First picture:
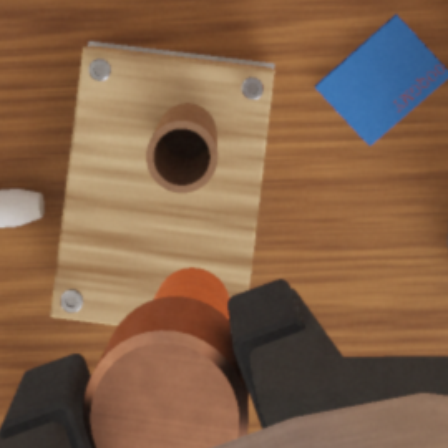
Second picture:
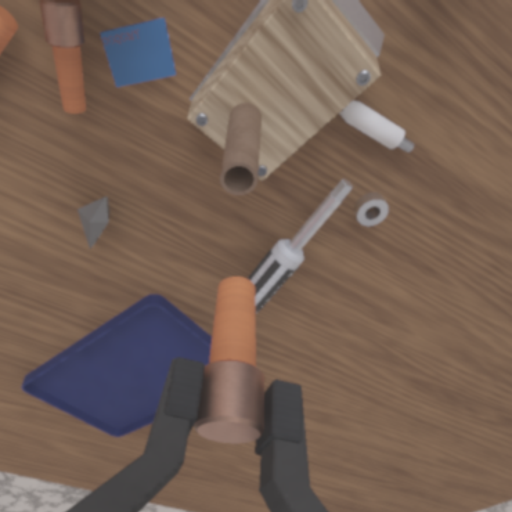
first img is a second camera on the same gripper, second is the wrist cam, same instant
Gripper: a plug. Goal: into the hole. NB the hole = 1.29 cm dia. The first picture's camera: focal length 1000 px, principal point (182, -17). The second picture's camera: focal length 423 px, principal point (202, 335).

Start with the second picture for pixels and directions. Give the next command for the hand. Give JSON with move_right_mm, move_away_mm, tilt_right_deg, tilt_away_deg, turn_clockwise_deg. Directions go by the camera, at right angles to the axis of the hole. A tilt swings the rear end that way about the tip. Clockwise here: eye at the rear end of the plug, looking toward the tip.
{"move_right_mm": -3.1, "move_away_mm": 12.7, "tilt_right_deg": -2, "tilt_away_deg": -2, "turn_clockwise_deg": 0}
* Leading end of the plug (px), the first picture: (192, 305)
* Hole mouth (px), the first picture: (181, 157)
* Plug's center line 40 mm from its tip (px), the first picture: (169, 398)
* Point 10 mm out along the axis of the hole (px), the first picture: (180, 163)
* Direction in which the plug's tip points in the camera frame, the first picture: [0.08, 0.06, 1.00]
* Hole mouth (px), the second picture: (238, 179)
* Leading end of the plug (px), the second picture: (236, 288)
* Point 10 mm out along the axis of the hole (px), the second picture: (237, 194)
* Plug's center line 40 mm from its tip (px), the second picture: (229, 410)
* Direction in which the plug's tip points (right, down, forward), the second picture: [0.09, -0.84, 0.53]
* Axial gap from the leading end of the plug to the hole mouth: 73.2 mm
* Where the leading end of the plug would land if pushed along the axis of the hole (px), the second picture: (248, 152)
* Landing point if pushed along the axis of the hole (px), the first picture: (199, 213)
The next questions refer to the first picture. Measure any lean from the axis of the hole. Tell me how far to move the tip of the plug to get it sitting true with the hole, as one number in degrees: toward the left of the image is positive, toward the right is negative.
2.6°
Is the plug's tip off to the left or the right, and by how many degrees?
The right, 2.6°
